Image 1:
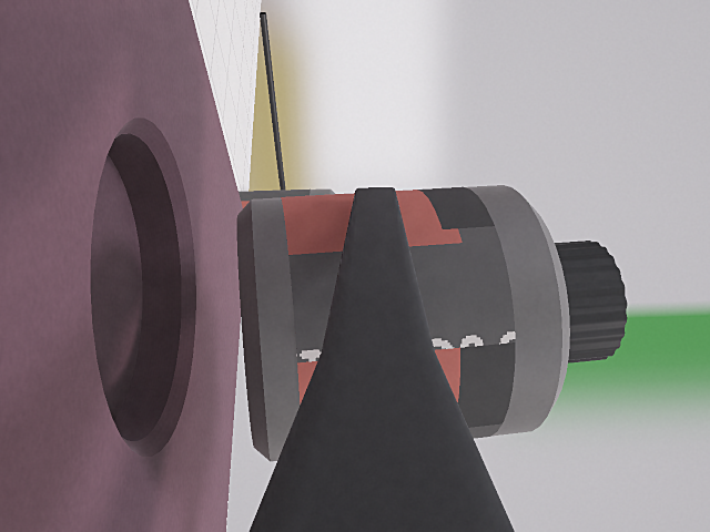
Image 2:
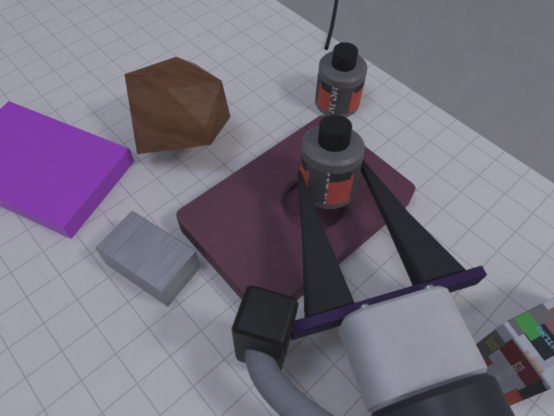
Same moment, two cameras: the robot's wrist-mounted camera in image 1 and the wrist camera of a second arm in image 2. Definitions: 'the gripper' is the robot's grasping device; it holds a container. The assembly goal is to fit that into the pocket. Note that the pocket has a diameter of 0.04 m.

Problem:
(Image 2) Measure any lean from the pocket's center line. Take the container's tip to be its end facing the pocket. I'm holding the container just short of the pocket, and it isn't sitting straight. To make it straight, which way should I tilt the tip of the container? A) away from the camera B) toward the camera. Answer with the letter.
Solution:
A

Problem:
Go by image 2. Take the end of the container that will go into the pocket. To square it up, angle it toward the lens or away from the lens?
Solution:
Away from the lens

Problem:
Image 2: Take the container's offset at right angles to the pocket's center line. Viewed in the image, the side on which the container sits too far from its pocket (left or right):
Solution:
Right

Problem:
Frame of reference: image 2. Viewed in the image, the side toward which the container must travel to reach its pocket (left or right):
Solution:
Left

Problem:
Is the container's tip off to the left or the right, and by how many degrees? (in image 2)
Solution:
The right, 2°

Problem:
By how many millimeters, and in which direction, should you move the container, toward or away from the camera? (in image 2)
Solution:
3.1 mm toward the camera
